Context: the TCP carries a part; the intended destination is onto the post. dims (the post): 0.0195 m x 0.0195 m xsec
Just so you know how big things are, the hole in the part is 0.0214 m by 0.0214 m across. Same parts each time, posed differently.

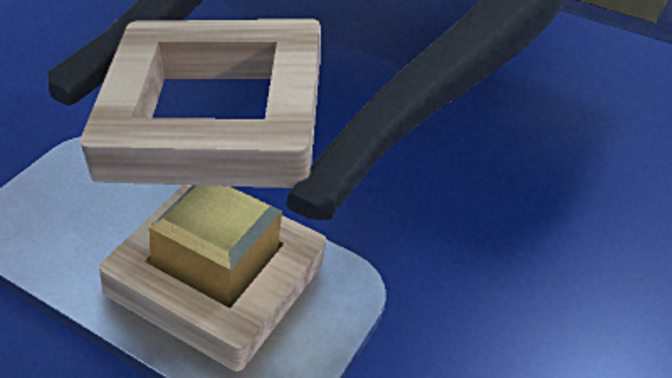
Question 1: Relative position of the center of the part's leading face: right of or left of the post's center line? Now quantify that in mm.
Left, 1 mm
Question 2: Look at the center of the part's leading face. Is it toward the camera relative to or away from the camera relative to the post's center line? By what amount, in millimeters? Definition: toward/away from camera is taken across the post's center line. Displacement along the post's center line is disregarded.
Toward, 3 mm
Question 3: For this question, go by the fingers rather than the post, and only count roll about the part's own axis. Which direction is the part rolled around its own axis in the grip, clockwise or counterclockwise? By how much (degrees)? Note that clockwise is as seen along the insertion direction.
Counterclockwise, 26°
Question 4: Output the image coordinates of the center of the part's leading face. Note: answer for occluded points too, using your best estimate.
[212, 115]

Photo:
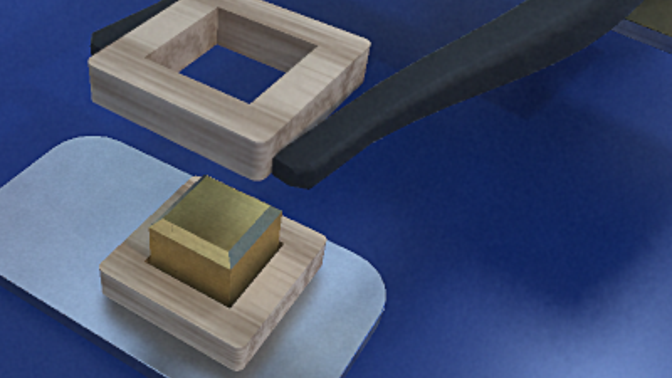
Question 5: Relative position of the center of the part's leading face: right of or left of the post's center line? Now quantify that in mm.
Right, 2 mm
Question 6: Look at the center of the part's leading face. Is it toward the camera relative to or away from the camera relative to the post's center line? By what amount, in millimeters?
Away, 3 mm
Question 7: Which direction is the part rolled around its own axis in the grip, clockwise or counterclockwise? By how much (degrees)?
Counterclockwise, 9°
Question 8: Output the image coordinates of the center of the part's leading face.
[230, 90]

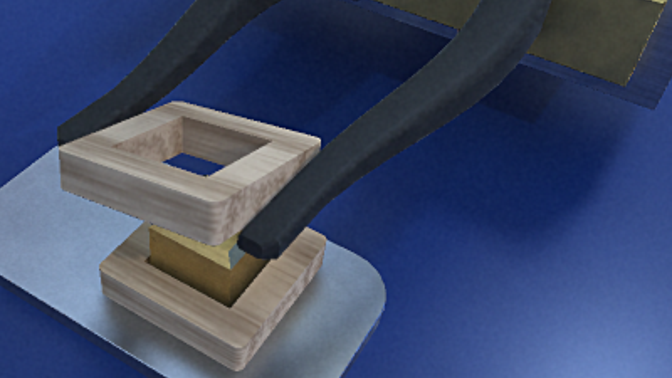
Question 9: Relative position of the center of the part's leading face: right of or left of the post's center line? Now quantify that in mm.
Left, 5 mm
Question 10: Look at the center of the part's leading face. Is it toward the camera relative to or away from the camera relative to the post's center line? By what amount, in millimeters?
Toward, 3 mm
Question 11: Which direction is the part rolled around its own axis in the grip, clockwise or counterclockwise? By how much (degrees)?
Clockwise, 1°
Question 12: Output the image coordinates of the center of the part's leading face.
[192, 183]

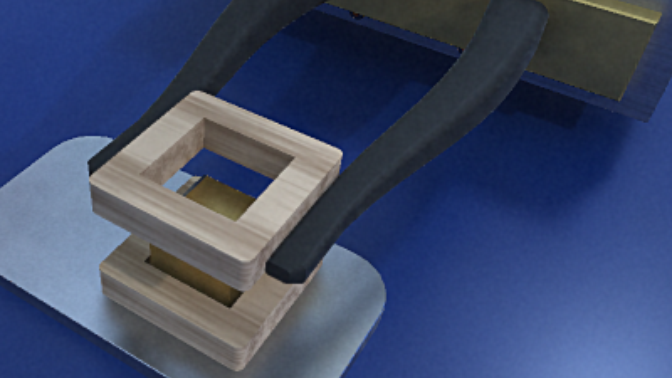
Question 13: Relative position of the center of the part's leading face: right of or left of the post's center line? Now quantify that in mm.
0 mm
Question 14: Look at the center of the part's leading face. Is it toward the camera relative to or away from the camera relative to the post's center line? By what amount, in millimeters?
0 mm
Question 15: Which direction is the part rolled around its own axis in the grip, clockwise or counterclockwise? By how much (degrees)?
0°
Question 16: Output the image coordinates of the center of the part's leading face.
[217, 196]

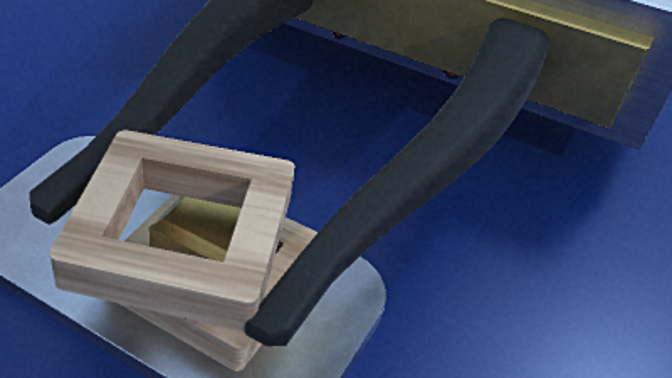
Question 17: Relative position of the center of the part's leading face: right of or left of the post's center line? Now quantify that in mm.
Left, 7 mm
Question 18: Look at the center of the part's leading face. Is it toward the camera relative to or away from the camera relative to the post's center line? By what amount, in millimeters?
Toward, 11 mm
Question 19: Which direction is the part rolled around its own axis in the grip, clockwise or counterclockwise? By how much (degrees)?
Counterclockwise, 19°
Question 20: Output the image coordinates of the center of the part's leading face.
[180, 237]

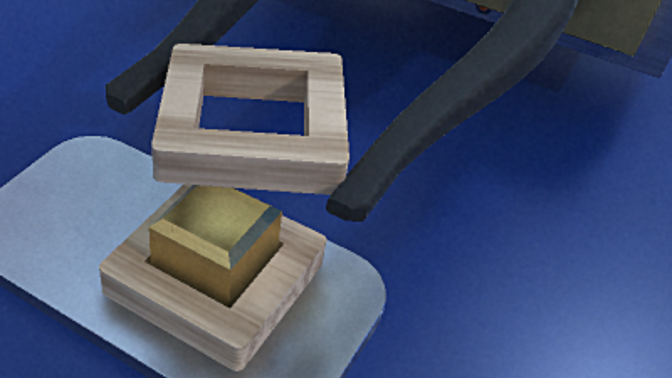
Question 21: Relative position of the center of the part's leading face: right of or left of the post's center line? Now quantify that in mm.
Right, 6 mm
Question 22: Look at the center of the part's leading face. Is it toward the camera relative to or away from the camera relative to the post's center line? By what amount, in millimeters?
Away, 13 mm
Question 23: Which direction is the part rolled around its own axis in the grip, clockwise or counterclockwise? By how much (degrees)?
Counterclockwise, 29°
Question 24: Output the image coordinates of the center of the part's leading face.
[251, 130]

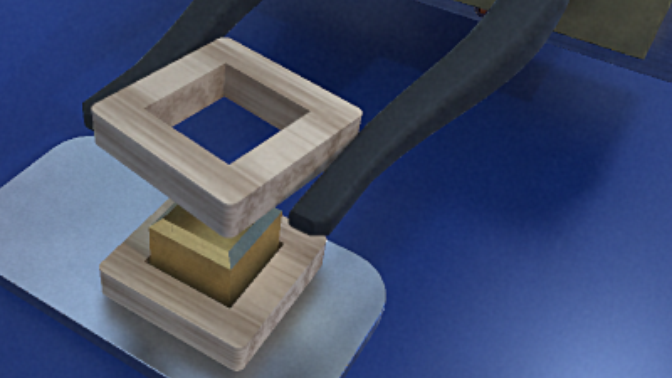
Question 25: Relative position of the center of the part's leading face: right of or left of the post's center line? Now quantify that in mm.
Right, 1 mm
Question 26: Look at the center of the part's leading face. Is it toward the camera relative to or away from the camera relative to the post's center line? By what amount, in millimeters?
Away, 2 mm
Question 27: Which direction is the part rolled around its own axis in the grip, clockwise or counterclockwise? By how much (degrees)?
Clockwise, 10°
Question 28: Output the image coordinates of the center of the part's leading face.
[225, 144]

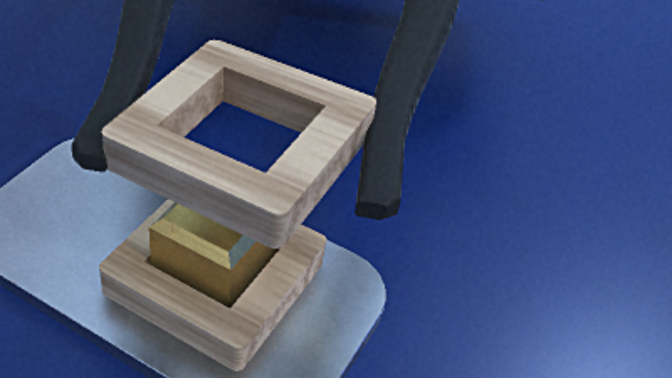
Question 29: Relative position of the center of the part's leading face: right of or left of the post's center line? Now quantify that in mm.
Right, 4 mm
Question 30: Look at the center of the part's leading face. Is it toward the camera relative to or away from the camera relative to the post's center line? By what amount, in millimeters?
Toward, 3 mm
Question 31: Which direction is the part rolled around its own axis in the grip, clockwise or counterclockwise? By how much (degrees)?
Clockwise, 20°
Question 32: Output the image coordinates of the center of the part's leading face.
[241, 150]
